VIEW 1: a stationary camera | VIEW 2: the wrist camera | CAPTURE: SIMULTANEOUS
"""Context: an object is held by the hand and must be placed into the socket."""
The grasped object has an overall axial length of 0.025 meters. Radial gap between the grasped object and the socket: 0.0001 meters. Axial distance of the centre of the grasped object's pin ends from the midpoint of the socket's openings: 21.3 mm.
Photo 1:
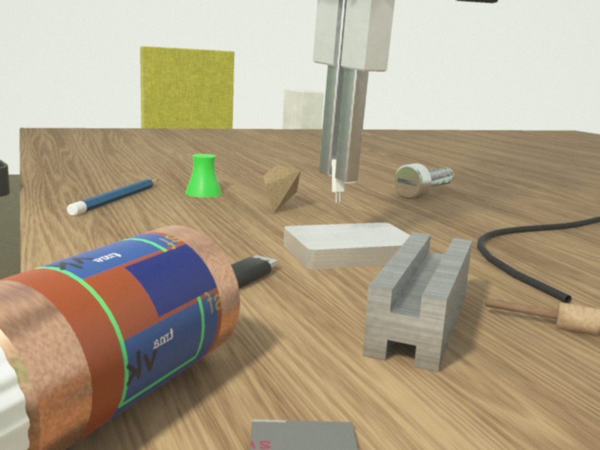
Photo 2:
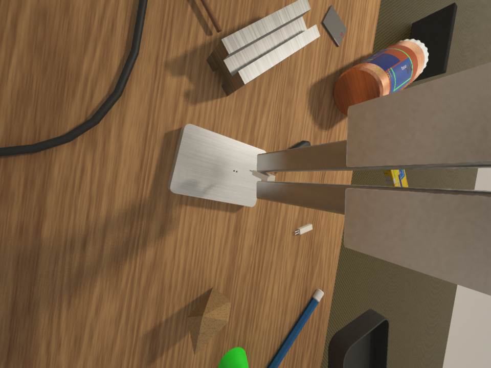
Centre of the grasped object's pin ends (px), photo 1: [338, 202]
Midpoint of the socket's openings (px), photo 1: [337, 236]
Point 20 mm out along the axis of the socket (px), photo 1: [339, 203]
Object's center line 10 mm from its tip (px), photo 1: [338, 185]
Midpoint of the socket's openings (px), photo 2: [235, 171]
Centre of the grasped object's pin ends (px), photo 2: [251, 170]
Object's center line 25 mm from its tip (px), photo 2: [271, 178]
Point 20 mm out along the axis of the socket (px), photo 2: [247, 172]
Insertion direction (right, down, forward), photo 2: [-0.49, -0.09, 0.87]
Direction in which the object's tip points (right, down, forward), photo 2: [-0.45, -0.26, 0.86]
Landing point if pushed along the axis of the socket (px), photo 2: [237, 169]
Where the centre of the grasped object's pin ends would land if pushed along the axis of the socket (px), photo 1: [335, 237]
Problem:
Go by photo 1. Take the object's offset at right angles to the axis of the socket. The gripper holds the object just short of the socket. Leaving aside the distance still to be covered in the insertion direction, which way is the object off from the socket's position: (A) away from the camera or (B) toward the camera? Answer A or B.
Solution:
B
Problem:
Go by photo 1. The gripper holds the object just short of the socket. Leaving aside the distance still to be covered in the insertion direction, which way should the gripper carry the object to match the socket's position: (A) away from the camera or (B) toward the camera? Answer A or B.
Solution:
A
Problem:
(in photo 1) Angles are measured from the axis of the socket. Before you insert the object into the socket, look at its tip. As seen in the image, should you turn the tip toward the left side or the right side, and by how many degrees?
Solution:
The left side, 4 degrees
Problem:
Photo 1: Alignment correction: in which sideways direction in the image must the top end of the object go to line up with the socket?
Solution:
Right
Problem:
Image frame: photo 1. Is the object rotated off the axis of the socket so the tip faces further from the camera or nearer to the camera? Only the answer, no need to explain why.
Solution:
Nearer
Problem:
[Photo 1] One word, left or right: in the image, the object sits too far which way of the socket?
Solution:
left
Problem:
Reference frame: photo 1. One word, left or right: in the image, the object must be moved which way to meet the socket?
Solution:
right
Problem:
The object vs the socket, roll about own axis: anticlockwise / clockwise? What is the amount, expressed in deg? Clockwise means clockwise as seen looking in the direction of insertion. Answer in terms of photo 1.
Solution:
Can't tell exactly from this view: probably between 19° clockwise and 36° anticlockwise. A closer look or another angle would help.
